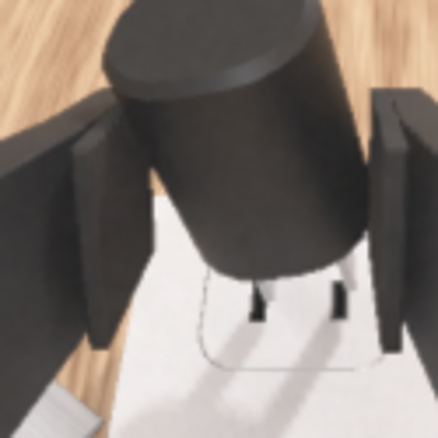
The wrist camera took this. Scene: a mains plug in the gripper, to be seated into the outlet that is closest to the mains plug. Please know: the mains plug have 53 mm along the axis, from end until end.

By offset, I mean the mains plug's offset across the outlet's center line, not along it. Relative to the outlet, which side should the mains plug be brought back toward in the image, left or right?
Left

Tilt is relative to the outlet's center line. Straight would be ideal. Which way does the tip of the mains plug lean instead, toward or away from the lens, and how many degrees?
Toward the lens, 2°

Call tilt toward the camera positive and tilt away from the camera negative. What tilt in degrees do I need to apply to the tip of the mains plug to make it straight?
-2°

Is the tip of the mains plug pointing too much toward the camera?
Yes

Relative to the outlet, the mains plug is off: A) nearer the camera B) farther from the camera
B

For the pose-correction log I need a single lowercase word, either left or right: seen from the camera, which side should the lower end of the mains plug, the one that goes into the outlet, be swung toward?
left

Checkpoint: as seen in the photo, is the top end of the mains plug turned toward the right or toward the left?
left

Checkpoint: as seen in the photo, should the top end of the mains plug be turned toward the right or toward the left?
right
